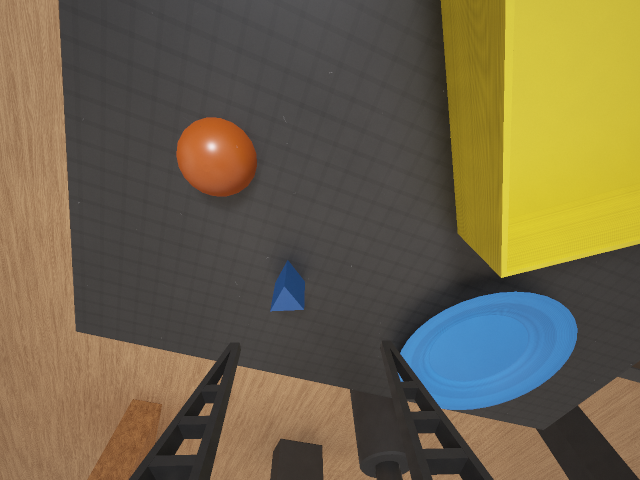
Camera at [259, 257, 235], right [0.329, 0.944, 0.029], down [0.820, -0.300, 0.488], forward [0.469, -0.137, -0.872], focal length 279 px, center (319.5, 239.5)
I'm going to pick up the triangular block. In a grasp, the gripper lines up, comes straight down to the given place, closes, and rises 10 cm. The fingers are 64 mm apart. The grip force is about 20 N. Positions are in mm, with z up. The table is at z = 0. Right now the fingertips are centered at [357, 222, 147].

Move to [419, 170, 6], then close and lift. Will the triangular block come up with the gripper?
Yes

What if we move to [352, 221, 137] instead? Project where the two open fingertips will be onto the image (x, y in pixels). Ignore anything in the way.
[238, 322] and [372, 320]

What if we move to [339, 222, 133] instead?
[228, 296] and [365, 295]

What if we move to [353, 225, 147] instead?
[243, 337] and [386, 335]

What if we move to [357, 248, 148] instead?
[294, 332] and [438, 330]

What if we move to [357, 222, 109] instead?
[255, 291] and [366, 290]

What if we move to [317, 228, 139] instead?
[213, 262] and [368, 261]

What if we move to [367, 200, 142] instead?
[213, 361] and [341, 360]

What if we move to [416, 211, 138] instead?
[274, 401] and [382, 399]
